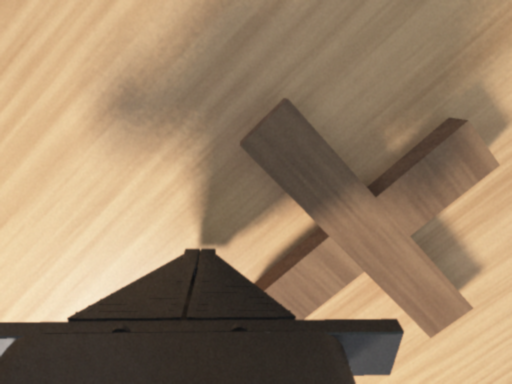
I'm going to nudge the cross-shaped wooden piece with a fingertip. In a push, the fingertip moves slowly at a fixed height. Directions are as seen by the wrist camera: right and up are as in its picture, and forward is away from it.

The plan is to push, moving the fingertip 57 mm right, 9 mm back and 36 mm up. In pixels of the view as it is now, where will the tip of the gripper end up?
(334, 178)

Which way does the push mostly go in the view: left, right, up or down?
right

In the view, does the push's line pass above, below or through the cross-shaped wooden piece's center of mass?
Above it

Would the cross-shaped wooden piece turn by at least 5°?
Yes.

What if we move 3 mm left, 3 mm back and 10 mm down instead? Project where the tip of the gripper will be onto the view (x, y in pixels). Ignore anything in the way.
(192, 285)

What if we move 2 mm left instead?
(196, 260)

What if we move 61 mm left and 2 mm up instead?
(63, 255)
